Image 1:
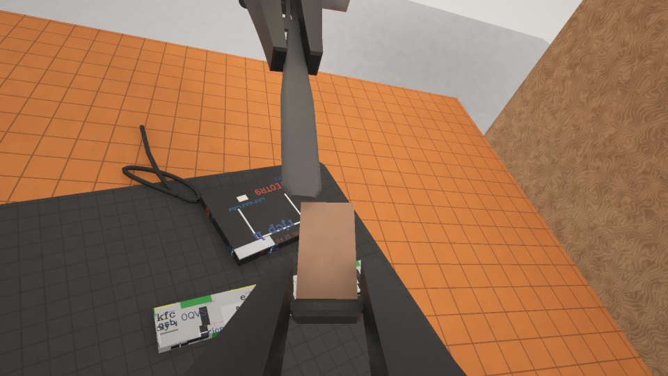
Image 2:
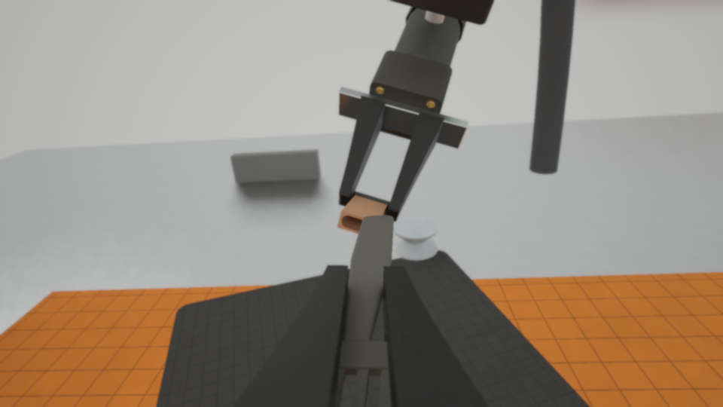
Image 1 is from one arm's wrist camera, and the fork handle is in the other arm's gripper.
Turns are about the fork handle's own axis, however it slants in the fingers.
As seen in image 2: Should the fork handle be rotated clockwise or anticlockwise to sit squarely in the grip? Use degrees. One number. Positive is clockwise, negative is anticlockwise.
+4
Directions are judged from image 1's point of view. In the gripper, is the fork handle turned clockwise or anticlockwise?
Clockwise
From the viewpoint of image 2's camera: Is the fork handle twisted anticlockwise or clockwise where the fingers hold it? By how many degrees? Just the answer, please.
Anticlockwise, 4°
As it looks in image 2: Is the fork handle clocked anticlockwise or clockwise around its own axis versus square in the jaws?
Anticlockwise
